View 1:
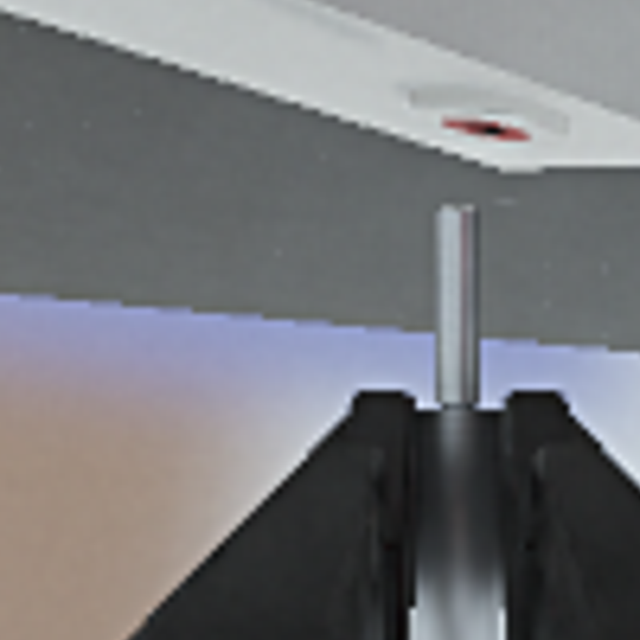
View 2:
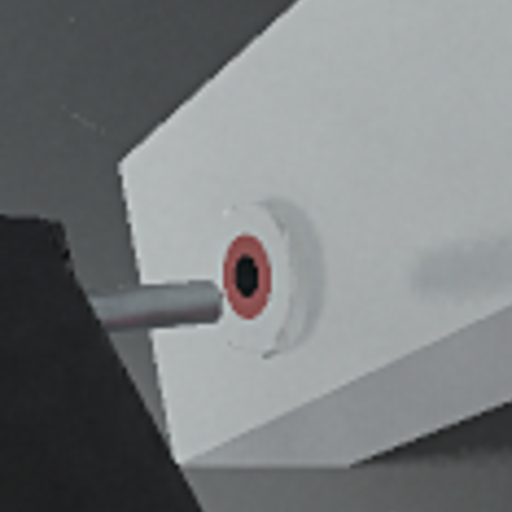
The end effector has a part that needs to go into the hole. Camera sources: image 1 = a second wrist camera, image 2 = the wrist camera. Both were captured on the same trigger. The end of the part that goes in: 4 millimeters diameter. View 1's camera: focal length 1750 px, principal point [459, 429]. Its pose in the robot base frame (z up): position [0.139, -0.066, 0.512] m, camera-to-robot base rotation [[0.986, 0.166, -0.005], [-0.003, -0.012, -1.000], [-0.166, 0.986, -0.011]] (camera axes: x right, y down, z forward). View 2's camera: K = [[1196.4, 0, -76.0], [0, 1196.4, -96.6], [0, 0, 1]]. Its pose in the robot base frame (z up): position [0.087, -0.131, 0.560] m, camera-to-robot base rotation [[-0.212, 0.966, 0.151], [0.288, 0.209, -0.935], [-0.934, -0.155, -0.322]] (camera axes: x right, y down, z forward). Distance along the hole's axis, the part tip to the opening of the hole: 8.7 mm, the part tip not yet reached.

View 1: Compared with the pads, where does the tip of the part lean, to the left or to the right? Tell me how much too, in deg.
0°

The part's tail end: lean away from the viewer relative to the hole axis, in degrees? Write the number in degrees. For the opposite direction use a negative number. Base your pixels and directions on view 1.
2

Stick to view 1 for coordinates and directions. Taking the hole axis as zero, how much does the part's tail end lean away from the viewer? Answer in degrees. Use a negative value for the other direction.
2

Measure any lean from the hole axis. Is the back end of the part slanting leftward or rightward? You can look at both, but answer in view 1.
It slants rightward.

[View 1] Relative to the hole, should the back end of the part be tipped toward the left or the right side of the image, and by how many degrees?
Toward the left side, 10 degrees

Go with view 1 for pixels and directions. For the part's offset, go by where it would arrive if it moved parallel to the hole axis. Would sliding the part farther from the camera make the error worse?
No

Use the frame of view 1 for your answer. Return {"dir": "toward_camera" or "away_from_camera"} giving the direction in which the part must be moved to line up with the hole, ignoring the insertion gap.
{"dir": "away_from_camera"}
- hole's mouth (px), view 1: [486, 129]
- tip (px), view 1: [459, 206]
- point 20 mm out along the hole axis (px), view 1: [451, 339]
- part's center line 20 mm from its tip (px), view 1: [459, 431]
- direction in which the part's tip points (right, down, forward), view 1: [0.00, -1.00, -0.02]
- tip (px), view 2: [216, 300]
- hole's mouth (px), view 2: [246, 276]
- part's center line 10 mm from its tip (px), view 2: [120, 310]
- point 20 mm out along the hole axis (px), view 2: [75, 265]
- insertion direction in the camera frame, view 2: [0.93, 0.15, 0.32]
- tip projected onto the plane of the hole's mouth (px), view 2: [292, 304]
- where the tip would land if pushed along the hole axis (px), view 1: [475, 111]

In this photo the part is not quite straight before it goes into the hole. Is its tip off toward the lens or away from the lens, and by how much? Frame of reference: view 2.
Toward the lens, 6°

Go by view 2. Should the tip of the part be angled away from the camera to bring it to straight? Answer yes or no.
yes
